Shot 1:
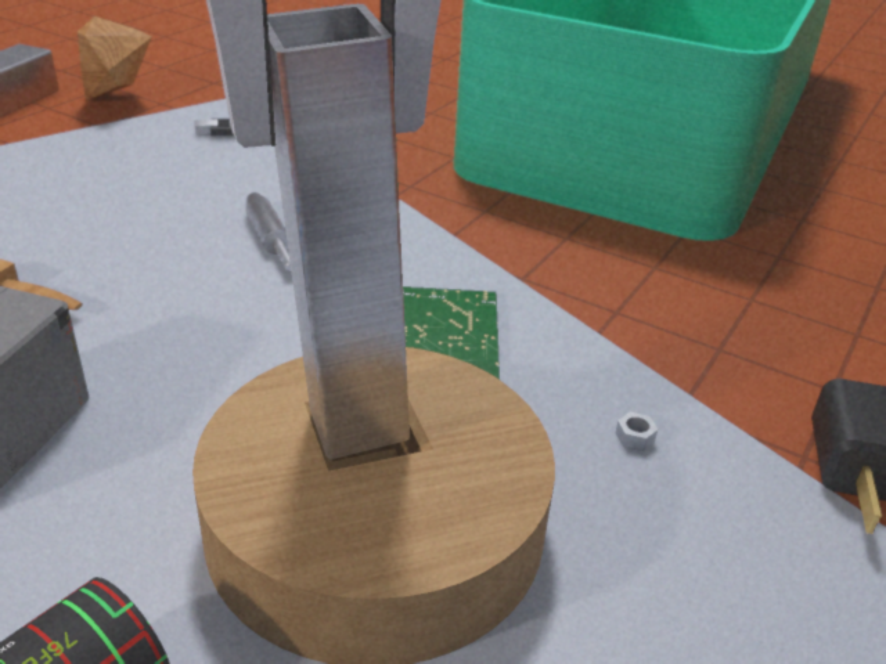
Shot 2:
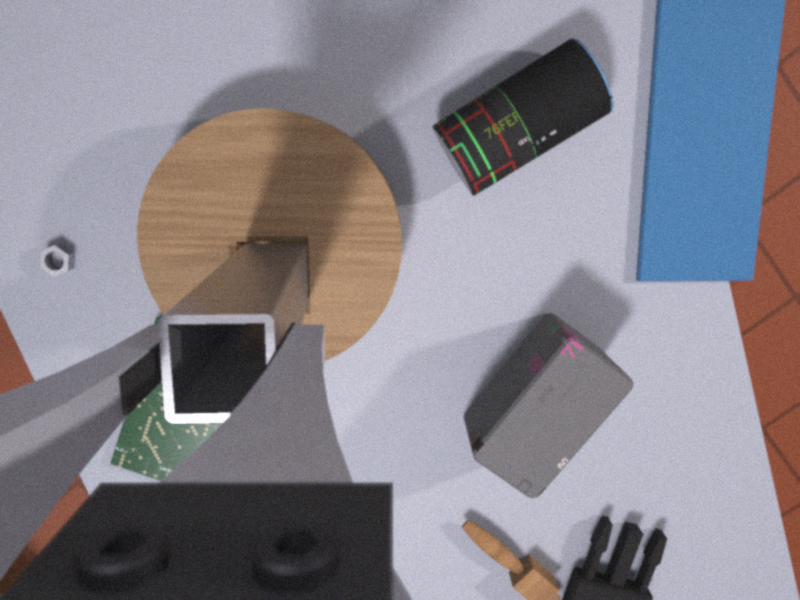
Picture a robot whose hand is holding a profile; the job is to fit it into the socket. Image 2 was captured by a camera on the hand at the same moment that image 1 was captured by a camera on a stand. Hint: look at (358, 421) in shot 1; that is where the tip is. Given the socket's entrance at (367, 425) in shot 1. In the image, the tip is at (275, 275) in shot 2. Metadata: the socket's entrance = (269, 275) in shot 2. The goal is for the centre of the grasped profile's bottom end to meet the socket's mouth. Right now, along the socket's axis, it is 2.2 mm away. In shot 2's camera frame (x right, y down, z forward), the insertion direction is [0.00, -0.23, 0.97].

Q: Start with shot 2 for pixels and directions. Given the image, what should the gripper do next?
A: Tilt the profile's tail end 4° to the left, pivoting on its tip. Shift the profile 2.2 mm to the left and 0.6 mm toward the bottom of the picture. Then guide it straight in.
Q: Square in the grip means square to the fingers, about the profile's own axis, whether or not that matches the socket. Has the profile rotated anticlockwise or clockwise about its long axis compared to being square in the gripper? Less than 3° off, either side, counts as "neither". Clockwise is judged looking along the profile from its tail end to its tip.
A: neither
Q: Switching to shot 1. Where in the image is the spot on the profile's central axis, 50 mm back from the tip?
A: (342, 242)
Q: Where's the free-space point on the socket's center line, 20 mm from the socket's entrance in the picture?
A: (367, 359)
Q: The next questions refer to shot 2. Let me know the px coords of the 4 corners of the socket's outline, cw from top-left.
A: (234, 242), (302, 242), (304, 308), (238, 308)
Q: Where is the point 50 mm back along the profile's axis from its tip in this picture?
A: (253, 312)
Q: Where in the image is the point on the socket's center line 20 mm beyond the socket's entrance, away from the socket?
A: (257, 288)
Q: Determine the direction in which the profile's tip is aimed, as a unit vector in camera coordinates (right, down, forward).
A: [-0.07, -0.22, 0.97]
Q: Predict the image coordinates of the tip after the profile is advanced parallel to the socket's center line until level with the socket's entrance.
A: (276, 273)
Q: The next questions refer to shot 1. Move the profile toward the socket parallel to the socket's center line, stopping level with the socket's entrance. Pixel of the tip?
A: (358, 428)
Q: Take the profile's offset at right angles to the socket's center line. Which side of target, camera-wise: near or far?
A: Near.
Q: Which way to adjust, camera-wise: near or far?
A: Far.
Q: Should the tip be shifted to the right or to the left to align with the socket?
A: Right
